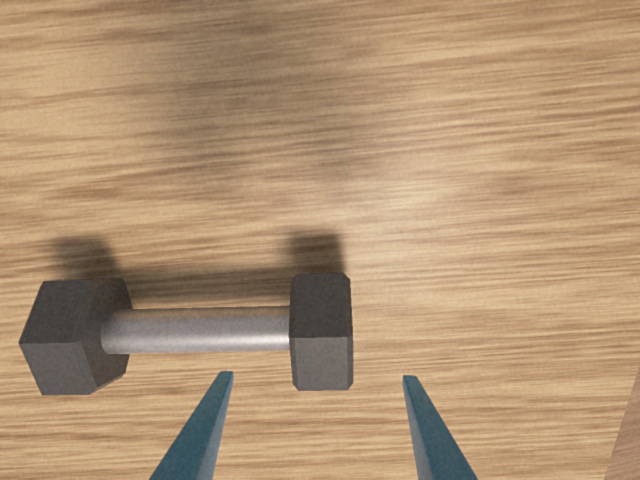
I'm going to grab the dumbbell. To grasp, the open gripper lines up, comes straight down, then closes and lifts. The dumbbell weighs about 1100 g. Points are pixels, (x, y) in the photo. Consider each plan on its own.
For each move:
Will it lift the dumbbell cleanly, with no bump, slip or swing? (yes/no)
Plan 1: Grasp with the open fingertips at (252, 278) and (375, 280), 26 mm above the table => no
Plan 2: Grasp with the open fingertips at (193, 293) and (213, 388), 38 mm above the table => no
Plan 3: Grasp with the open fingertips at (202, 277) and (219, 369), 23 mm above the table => yes
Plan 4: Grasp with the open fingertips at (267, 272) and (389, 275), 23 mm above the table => no
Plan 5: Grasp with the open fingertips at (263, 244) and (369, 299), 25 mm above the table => no
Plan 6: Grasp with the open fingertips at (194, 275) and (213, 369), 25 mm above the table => yes
